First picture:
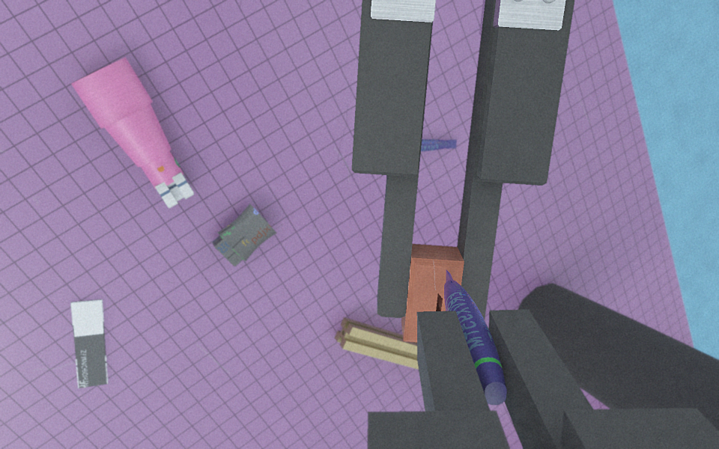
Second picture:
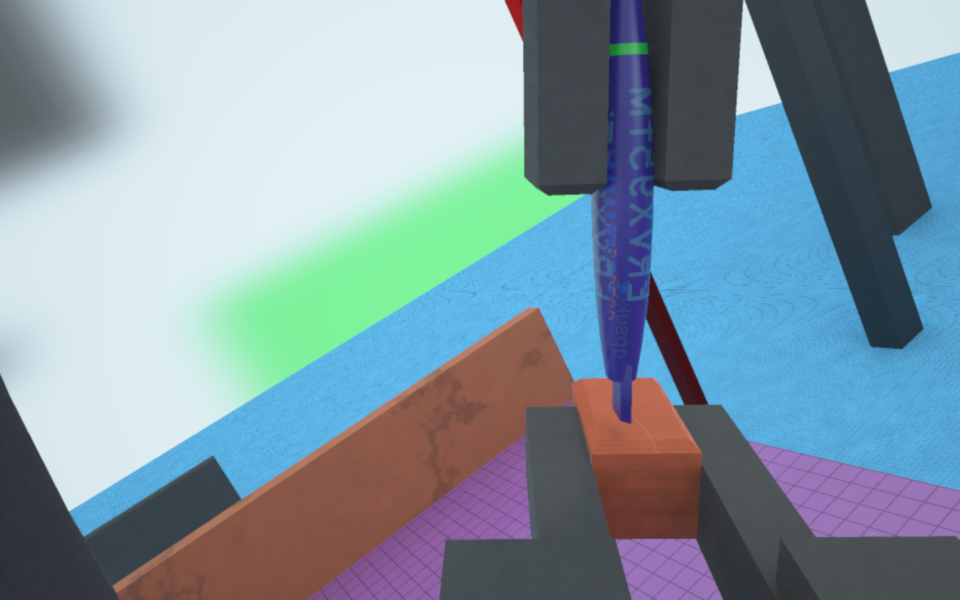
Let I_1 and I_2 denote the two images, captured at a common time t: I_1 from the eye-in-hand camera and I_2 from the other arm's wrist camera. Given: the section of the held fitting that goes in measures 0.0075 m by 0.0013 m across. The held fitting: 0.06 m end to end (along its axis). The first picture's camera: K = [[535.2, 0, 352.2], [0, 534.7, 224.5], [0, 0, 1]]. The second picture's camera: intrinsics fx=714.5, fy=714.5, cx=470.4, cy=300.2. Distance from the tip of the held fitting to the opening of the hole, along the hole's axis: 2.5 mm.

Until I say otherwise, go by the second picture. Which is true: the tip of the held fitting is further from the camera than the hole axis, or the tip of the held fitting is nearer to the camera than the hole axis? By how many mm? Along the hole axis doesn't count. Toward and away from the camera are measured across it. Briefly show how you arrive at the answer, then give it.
The second picture: tip at [620, 414], hole at [618, 405]
The first picture: tip at [448, 280], hole at [439, 305]
Let g be the gap along the axis, d the offset away from the second picture's camera, and s the offset to the right in the second picture
s ≈ 0.4 mm
In the second picture it looks -1.5 mm out along the axis: 0.92 g + 0.39 d = -1.5
In the first picture it looks -6.6 mm out along the axis: 0.43 g + 0.78 d - 0.46 s = -6.6
Solving: g = 2.4 mm, d = -9.6 mm
Answer: 9.6 mm nearer
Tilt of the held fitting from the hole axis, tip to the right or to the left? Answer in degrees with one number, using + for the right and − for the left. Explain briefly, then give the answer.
Tip at [620, 414]
50 mm back along its center line: [622, 76]
If it were straight, that would be at [630, 75]
The difference has a component of 7.2 px to the left
At about 7.51 px/mm, that's 7.2 / 7.51 = 1.0 mm
Its rear end leans asin(1.0 / 50) = 1° that way, so its tip points to the right
Answer: 1
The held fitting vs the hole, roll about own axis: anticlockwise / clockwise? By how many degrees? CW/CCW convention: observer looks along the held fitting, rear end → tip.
6° anticlockwise
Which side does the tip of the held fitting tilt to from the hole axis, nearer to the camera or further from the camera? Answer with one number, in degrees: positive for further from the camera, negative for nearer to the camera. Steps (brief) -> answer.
If it were straight, the held fitting would be seen about 66° from end-on
It's seen about 66° from end-on
Its rear end leans 66 - 66 = 0°
Answer: 0
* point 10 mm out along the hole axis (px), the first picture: [443, 319]
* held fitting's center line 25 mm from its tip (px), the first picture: [463, 316]
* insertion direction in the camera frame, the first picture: [0.04, -0.27, 0.96]
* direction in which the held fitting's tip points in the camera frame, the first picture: [0.02, -0.27, 0.96]
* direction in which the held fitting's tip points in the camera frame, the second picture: [0.05, 0.96, 0.26]
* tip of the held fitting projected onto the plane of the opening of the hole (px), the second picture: [620, 429]
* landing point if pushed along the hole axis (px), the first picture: [446, 277]
